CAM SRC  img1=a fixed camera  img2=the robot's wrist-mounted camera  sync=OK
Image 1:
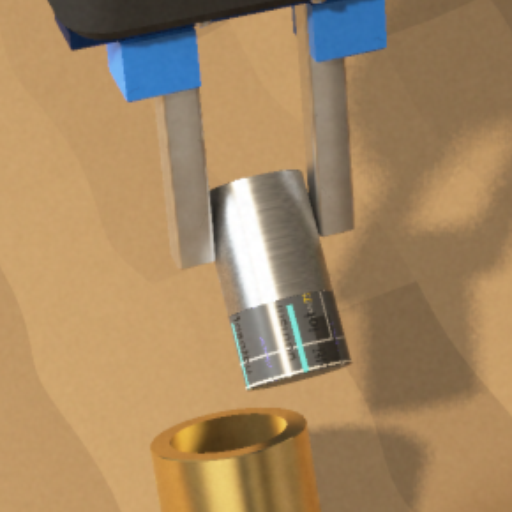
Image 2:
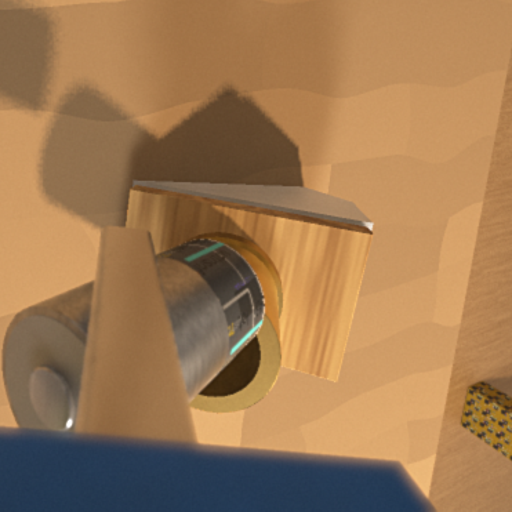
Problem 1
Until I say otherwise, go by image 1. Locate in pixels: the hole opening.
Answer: (228, 432)
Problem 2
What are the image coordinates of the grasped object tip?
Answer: (299, 377)
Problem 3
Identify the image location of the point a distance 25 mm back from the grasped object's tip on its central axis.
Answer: (279, 297)
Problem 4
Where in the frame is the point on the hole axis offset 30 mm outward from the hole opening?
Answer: (212, 336)
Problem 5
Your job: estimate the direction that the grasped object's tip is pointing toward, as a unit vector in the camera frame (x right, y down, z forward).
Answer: [0.25, 0.95, -0.20]
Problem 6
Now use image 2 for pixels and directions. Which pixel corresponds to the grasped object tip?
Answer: (210, 293)
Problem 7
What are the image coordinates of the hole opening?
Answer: (204, 347)
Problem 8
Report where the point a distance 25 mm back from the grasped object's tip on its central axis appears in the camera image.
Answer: (163, 324)
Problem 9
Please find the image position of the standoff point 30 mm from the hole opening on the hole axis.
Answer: (188, 407)
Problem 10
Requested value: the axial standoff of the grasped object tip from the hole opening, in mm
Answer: 11
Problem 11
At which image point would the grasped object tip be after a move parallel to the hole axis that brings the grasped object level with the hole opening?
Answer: (214, 278)
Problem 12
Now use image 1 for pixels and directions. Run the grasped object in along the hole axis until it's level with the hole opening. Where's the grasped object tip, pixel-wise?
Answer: (305, 414)
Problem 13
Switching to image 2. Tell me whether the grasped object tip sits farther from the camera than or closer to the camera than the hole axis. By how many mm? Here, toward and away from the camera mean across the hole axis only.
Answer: 24 mm closer
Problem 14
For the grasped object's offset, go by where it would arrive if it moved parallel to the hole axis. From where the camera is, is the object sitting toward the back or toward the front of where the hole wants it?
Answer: front
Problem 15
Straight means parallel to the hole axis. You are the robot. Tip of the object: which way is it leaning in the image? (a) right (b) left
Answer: a
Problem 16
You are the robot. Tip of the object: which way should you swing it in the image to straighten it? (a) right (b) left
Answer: b
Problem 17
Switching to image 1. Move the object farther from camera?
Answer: No
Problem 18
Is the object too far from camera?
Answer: Yes
